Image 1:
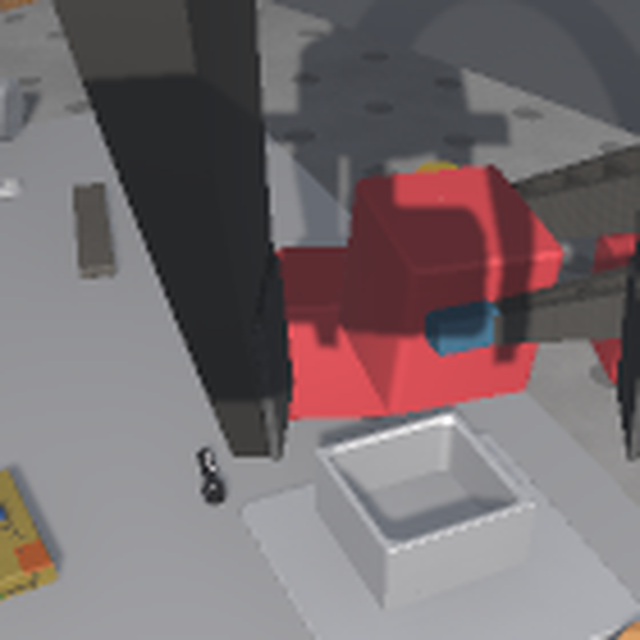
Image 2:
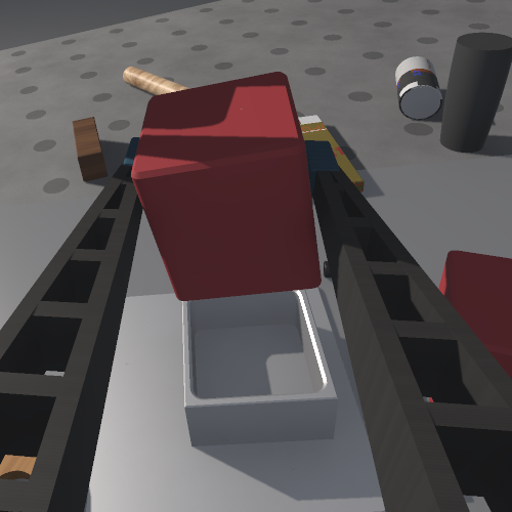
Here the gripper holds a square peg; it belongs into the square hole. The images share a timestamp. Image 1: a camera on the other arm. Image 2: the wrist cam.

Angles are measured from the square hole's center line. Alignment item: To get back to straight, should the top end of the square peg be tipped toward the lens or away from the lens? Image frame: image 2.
The top end should be tipped 2° away from the lens.
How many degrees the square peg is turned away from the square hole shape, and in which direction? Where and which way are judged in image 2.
5° clockwise
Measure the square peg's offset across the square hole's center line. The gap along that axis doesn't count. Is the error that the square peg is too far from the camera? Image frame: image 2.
Yes
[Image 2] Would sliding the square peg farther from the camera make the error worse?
Yes
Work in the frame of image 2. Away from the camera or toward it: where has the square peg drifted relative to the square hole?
Away from it
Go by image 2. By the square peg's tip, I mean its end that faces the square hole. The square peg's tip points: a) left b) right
b
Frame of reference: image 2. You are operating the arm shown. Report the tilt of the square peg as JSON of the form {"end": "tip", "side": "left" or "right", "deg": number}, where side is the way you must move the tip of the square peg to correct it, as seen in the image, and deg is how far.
{"end": "tip", "side": "left", "deg": 7}
